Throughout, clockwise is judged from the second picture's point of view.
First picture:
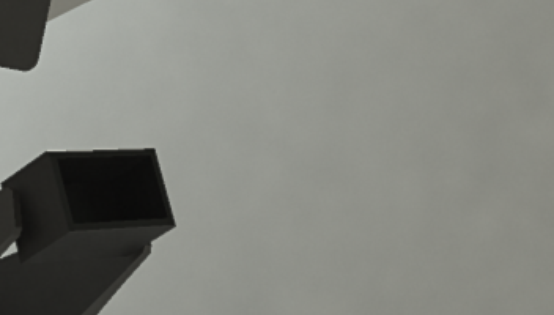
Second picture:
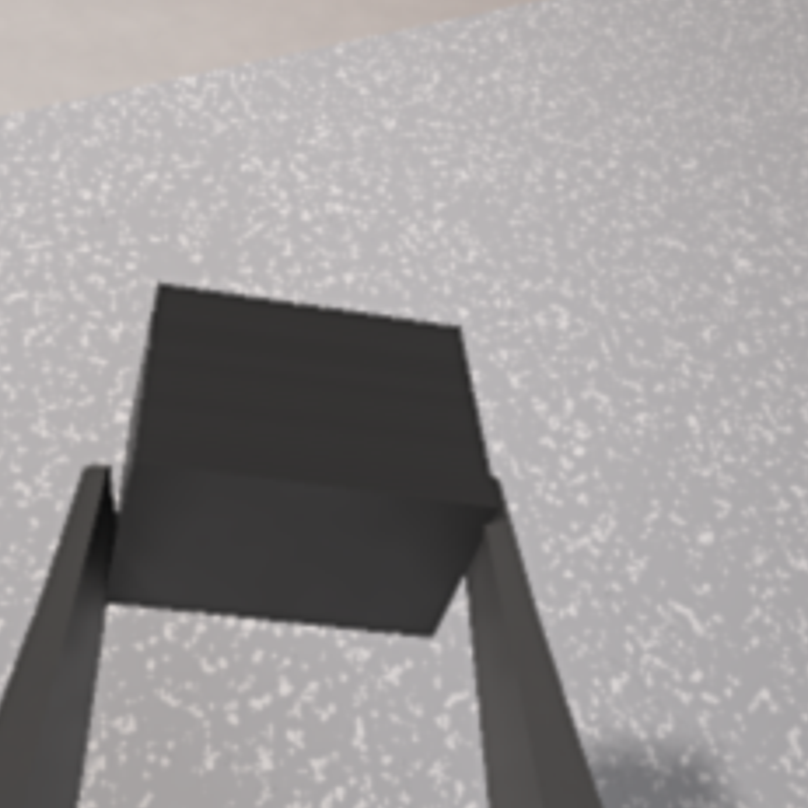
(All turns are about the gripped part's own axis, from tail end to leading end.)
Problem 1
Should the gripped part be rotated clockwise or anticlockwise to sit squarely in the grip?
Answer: Anticlockwise
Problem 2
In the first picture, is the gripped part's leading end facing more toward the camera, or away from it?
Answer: Toward
